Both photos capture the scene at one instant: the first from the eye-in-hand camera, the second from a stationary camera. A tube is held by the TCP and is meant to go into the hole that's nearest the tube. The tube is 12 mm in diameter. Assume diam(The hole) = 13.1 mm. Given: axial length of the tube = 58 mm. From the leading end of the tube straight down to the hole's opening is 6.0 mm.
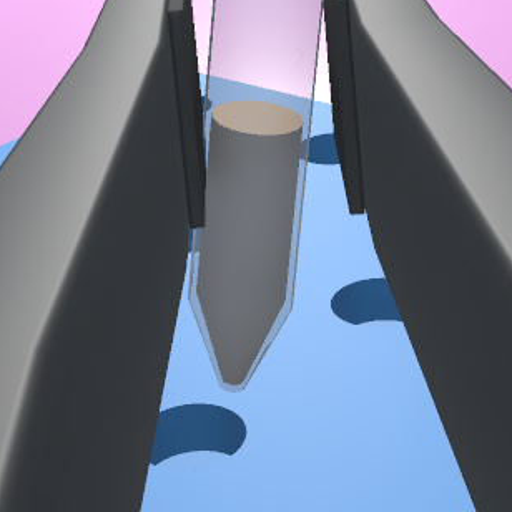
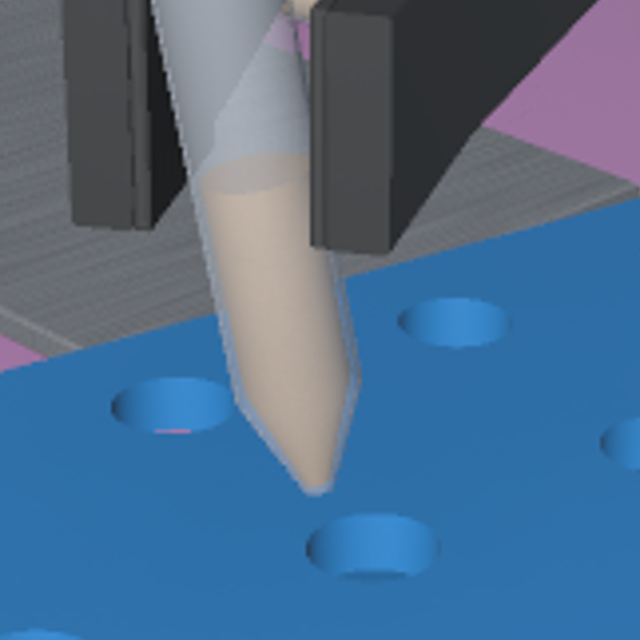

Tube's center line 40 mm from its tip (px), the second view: (241, 100)
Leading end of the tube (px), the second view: (318, 487)
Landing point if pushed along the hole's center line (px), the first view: (237, 431)
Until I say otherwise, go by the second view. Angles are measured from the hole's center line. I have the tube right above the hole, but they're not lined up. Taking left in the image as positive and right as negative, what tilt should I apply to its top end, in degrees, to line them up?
-10°
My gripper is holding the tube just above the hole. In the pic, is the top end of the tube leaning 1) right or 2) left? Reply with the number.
2
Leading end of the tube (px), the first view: (232, 385)
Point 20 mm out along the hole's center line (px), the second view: (376, 363)
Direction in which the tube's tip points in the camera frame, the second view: [0.09, 0.91, 0.41]
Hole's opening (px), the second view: (374, 547)
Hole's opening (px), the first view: (190, 435)
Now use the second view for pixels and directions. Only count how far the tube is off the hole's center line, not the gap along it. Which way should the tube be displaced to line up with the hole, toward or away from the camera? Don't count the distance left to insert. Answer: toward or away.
toward
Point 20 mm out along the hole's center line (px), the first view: (173, 279)
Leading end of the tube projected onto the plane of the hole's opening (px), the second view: (318, 541)
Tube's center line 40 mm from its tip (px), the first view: (263, 56)
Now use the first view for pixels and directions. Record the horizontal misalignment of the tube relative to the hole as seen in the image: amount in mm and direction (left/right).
5.4 mm right
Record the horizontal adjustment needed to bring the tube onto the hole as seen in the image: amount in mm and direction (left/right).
5.4 mm left
